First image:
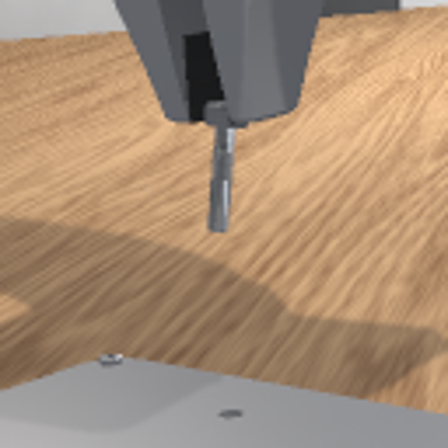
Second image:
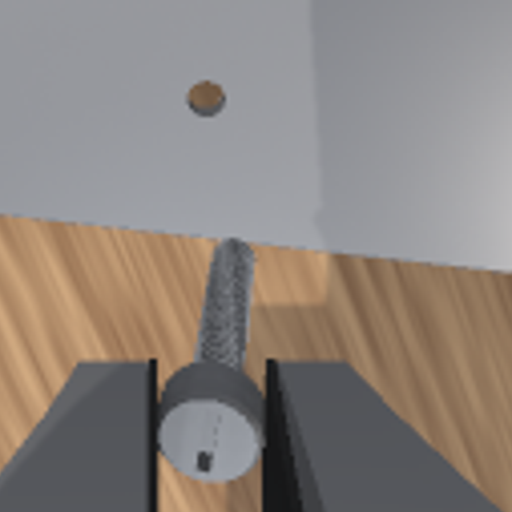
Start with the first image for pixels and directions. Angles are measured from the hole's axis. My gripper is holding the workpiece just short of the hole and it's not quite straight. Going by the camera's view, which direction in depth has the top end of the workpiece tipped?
Toward the camera

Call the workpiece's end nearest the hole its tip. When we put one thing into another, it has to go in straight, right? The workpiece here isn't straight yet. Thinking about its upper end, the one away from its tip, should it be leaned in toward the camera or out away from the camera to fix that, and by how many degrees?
Out away from the camera, 3 degrees.

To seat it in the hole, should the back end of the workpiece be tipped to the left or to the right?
left

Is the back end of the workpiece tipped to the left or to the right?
right

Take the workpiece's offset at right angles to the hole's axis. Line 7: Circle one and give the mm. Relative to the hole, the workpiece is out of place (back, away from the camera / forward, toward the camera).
Back, away from the camera, 1.6 mm
